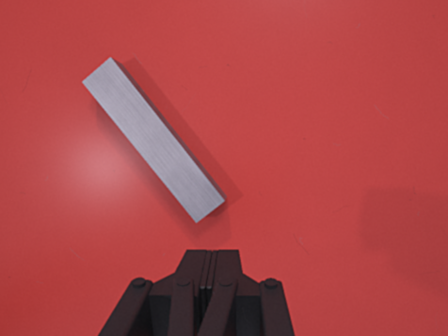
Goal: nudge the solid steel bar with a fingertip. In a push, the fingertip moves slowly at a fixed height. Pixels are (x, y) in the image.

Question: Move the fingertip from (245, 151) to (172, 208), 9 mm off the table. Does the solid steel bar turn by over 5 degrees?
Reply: Yes.
